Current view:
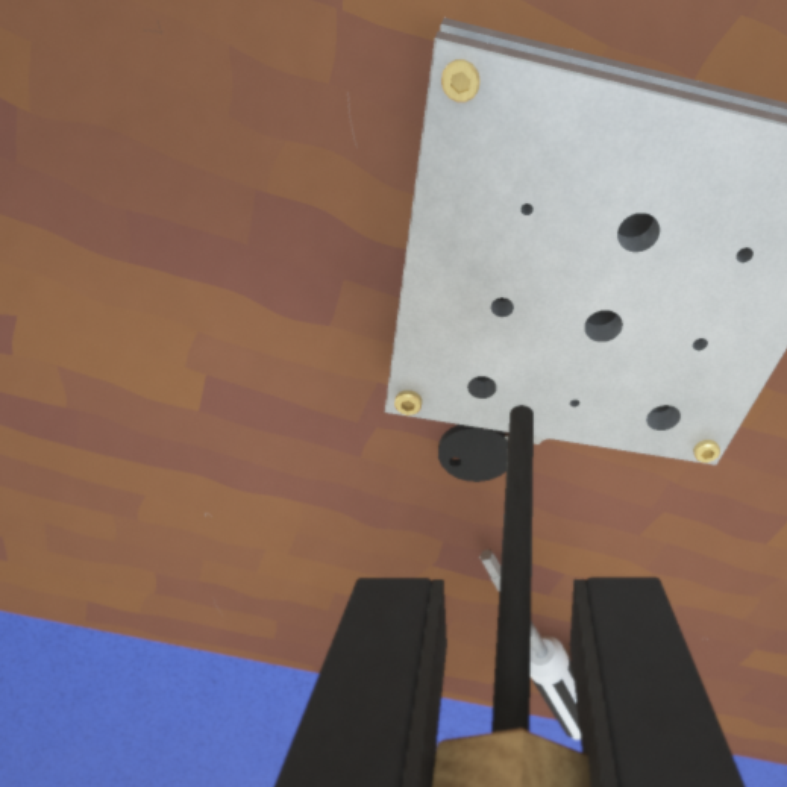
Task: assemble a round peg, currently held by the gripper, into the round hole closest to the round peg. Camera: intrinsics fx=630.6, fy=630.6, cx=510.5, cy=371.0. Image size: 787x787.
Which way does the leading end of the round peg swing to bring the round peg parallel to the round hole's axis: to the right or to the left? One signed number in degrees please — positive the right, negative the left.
-2

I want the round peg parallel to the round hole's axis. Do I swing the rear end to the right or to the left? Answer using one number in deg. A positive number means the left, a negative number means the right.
-2

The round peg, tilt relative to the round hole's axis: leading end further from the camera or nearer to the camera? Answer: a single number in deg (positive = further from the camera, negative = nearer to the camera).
0

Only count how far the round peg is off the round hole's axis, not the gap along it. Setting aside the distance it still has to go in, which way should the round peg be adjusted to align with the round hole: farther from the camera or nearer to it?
Nearer
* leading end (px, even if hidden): (521, 412)
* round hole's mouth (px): (502, 307)
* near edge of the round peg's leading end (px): (521, 405)
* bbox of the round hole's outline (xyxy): [490, 297, 513, 317]
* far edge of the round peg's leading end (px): (521, 420)
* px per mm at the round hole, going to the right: 4.5
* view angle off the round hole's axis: 32°
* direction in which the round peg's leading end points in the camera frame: [0.04, -0.61, 0.79]

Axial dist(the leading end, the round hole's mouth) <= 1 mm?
no
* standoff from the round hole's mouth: 31 mm
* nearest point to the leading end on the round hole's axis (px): (501, 398)
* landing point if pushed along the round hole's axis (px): (519, 320)
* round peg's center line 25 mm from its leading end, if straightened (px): (525, 520)
